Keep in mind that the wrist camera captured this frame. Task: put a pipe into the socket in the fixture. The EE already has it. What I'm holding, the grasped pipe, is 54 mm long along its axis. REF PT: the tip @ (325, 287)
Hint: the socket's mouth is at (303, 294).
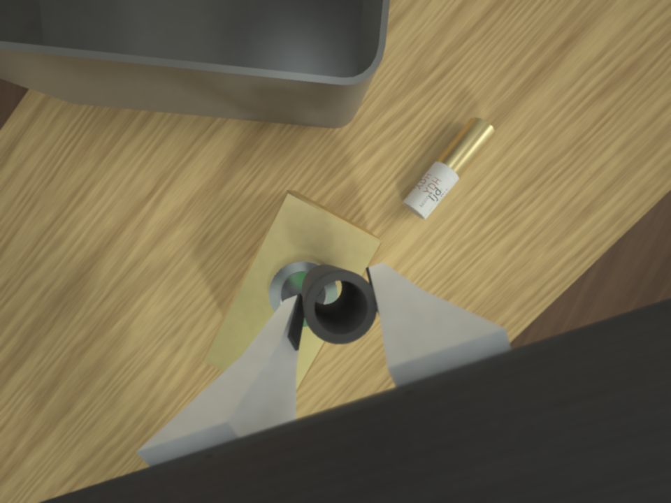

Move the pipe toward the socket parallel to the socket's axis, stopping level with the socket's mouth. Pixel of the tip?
(324, 279)
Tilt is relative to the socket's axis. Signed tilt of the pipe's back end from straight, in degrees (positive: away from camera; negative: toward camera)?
-12°
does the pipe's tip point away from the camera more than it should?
yes
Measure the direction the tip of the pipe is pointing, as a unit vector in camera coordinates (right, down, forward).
[-0.12, 0.01, 0.99]
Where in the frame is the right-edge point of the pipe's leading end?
(348, 288)
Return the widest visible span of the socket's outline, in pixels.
45 px
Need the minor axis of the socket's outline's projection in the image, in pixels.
43 px
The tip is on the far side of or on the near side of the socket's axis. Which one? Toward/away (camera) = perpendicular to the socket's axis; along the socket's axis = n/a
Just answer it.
near side
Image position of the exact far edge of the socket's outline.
(302, 316)
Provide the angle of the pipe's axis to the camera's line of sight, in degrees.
8°
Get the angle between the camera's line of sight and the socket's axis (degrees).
20°
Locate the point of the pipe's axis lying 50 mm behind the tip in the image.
(339, 305)
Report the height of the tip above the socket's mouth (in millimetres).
13 mm
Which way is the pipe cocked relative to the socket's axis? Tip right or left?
left
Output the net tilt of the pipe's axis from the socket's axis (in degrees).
13°
